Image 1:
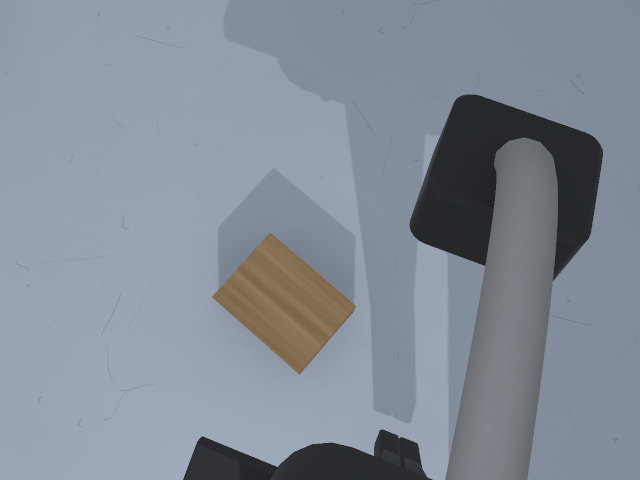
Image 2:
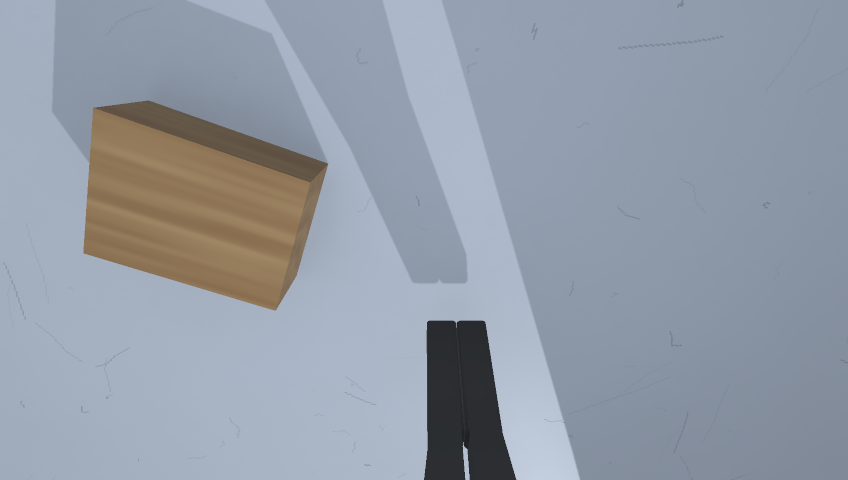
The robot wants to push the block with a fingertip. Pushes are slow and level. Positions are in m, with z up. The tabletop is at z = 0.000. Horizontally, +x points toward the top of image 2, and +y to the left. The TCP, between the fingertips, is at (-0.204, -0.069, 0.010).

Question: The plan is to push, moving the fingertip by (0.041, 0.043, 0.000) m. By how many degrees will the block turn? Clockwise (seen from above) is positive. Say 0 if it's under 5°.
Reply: -17
